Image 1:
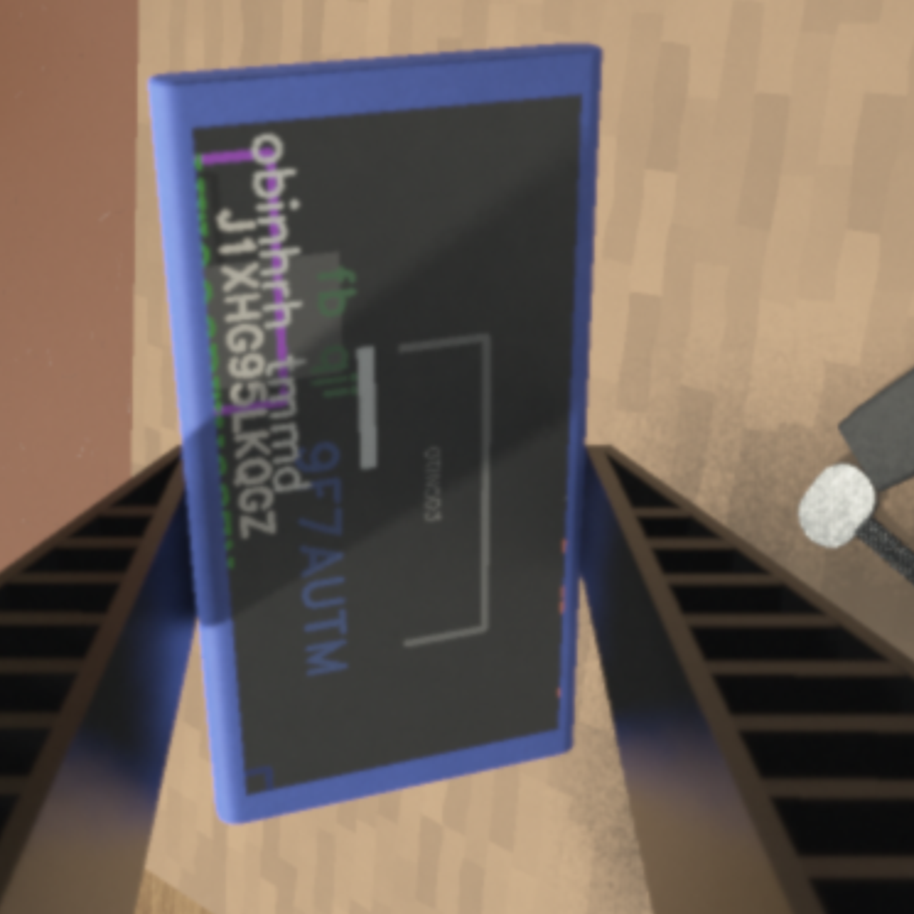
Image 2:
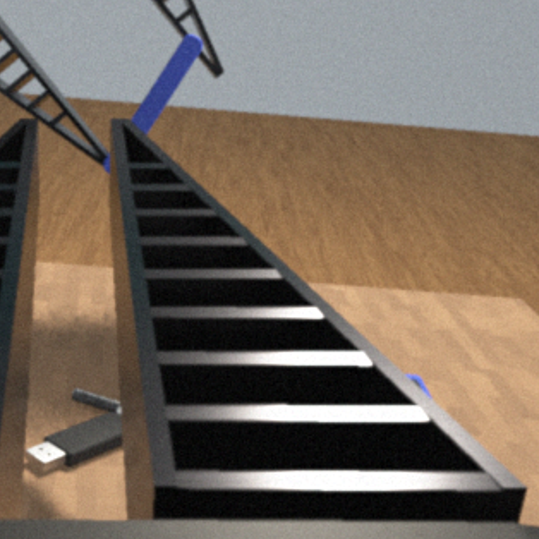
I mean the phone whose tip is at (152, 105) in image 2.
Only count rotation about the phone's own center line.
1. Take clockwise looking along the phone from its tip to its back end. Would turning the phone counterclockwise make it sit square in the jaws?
No

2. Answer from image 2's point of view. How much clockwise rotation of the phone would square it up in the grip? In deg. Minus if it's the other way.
+18

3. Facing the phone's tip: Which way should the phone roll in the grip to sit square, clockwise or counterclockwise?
Clockwise

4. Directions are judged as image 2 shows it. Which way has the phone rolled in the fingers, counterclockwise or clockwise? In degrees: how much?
18° counterclockwise
